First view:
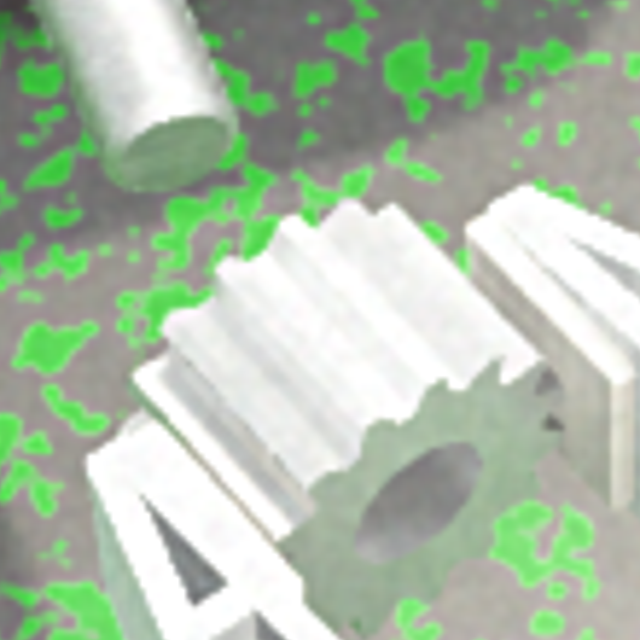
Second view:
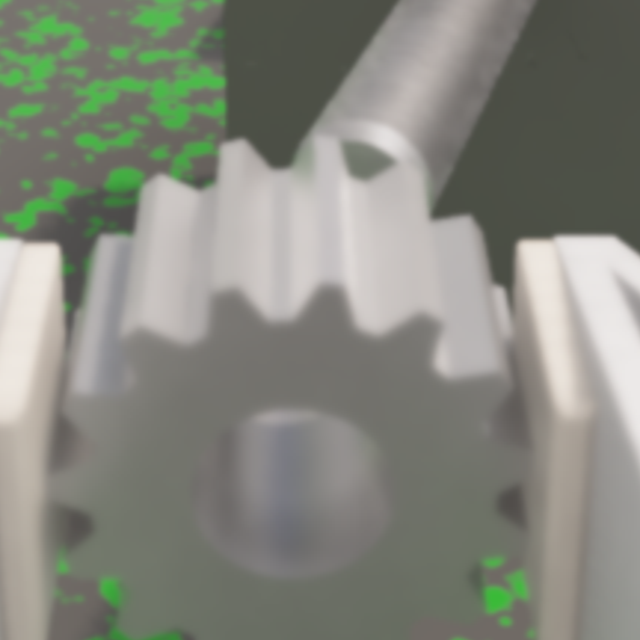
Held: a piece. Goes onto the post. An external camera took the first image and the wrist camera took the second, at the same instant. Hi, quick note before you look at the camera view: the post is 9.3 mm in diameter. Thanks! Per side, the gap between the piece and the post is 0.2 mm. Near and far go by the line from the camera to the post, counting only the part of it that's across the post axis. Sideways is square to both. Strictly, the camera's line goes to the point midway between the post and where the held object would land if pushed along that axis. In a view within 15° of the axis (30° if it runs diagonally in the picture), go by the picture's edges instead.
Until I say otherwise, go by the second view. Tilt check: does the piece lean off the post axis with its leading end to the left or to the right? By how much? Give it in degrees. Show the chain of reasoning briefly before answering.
Leading end at [291, 328]
10 mm back along its center line: [292, 433]
If it were straight, that would be at [235, 425]
The difference has a component of 53.1 px to the right
At about 20.05 px/mm, that's 53.1 / 20.05 = 2.6 mm
Its rear end leans asin(2.6 / 10) = 15° that way, so its leading end points to the left
Final answer: left, 15°
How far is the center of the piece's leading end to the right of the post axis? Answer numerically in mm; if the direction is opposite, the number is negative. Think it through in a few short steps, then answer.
Leading end at [291, 328], post at [357, 193]
Gap along the axis ≈ 17.1 mm
Pushed straight on, it lands at [368, 194]
Its miss has a component of 10.2 px to the right
Scale that way ≈ 15.99 px/mm
Offset = 10.2 / 15.99 = 0.6 mm
Final answer: 0.6
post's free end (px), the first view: [175, 153]
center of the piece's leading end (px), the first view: [273, 345]
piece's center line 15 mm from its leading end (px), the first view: [417, 501]
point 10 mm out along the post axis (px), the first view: [225, 266]
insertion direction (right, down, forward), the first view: [-0.41, -0.70, 0.59]
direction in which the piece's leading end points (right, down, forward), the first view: [-0.65, -0.60, 0.46]
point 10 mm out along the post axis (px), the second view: [314, 267]
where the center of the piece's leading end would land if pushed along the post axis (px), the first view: [185, 149]
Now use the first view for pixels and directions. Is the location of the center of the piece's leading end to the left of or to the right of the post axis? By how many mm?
right, 0.7 mm
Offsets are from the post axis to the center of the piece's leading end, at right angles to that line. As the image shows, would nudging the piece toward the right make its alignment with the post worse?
Yes
